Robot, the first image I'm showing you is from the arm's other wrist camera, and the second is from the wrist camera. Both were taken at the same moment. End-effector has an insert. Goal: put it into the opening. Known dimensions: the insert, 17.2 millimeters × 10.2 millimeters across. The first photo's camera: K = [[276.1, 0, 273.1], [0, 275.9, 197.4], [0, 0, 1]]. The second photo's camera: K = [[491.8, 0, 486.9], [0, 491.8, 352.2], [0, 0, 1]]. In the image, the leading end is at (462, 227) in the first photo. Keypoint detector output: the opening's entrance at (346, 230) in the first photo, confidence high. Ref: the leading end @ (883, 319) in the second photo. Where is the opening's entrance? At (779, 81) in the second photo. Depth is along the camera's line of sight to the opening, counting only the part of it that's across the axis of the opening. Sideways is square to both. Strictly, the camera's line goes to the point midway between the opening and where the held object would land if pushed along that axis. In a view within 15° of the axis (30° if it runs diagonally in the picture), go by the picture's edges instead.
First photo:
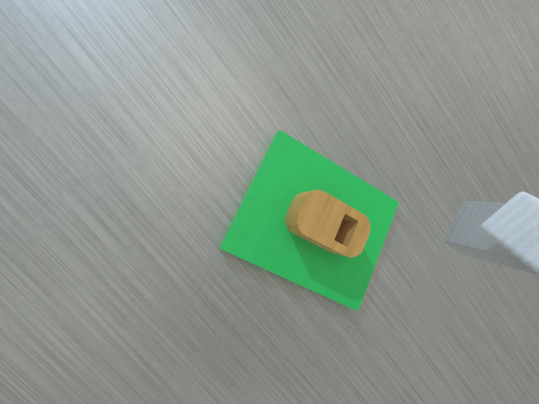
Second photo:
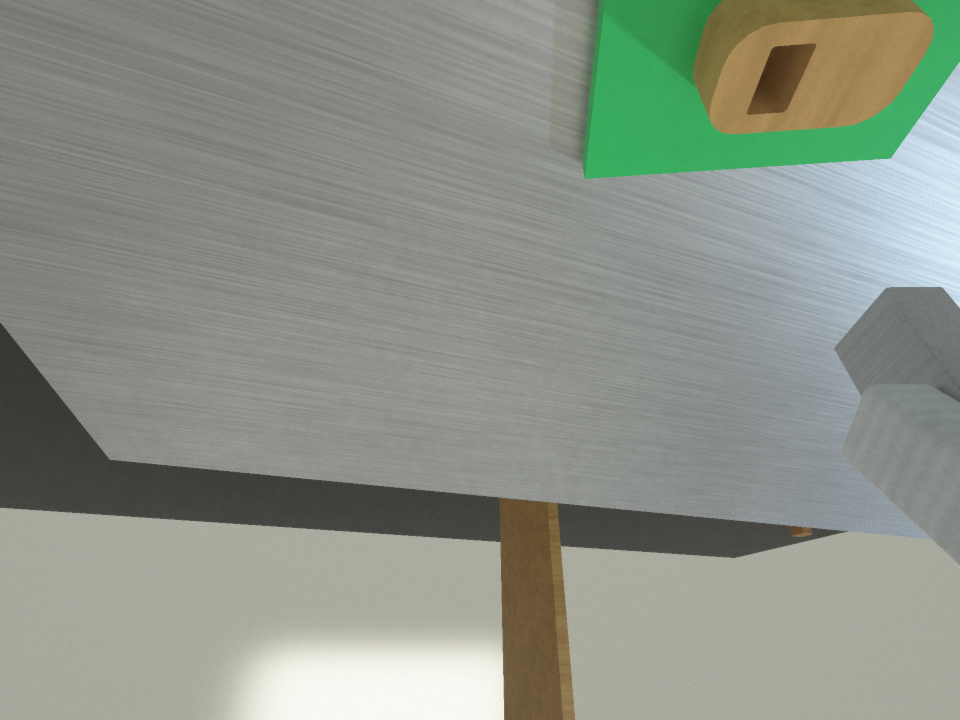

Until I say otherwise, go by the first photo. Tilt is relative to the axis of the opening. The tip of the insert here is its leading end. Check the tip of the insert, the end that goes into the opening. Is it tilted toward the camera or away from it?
Away from it

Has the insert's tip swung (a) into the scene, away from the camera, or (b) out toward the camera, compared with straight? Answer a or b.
a

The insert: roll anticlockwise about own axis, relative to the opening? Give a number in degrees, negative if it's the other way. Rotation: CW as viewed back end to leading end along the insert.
-4

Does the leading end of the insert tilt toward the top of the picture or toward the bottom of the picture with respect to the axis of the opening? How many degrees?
Up, 6°

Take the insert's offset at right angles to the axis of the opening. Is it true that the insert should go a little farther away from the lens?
No

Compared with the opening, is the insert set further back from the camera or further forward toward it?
Further back
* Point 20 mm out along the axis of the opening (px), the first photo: (367, 232)
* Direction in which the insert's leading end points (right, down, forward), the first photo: [-0.25, -0.05, 0.97]
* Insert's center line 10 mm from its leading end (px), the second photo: (912, 361)
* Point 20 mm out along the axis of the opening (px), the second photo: (807, 128)
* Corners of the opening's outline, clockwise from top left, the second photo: (772, 46), (817, 43), (785, 112), (745, 115)
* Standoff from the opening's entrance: 70.1 mm
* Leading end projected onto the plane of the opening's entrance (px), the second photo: (766, 103)
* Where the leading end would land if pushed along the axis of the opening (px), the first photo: (351, 222)
